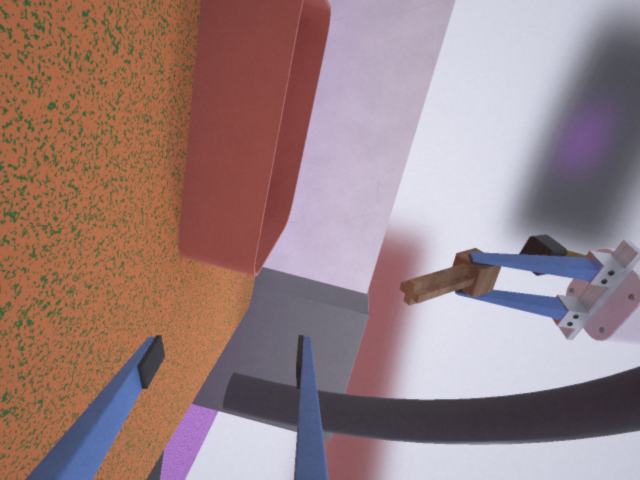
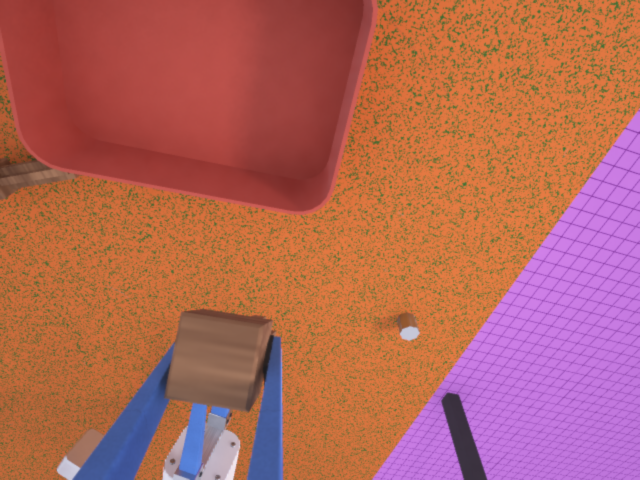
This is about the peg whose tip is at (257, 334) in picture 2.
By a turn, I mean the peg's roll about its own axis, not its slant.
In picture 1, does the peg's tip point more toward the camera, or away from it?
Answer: Toward

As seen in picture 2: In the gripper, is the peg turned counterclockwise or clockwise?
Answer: Clockwise

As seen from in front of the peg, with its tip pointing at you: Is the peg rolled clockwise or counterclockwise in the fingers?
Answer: Counterclockwise

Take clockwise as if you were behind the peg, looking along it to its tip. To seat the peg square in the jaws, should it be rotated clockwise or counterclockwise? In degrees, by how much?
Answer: Counterclockwise, 9°
